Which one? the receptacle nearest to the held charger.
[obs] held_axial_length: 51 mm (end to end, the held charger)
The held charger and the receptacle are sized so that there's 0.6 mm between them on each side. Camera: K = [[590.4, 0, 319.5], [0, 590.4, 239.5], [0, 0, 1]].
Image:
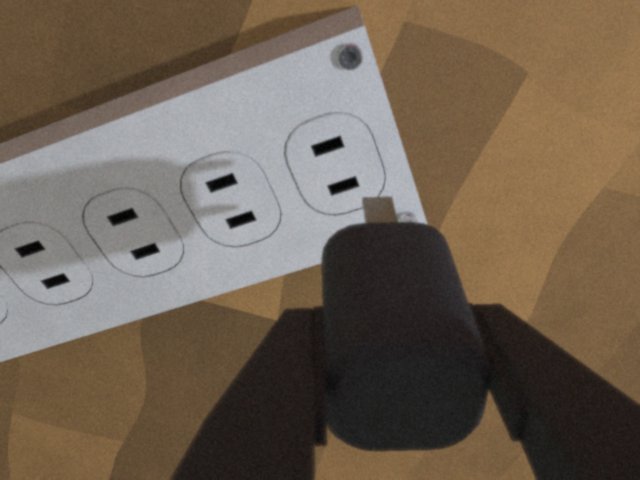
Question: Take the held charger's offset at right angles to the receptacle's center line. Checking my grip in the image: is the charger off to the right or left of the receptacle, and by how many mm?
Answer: Right, 7.8 mm
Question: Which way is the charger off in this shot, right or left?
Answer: It's off to the right.
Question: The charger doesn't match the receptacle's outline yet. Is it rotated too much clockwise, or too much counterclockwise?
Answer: It's rotated too much clockwise.
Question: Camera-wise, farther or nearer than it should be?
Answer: Nearer
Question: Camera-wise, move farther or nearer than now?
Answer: Farther
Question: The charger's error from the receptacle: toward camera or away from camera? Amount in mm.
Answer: Toward camera, 2.1 mm.
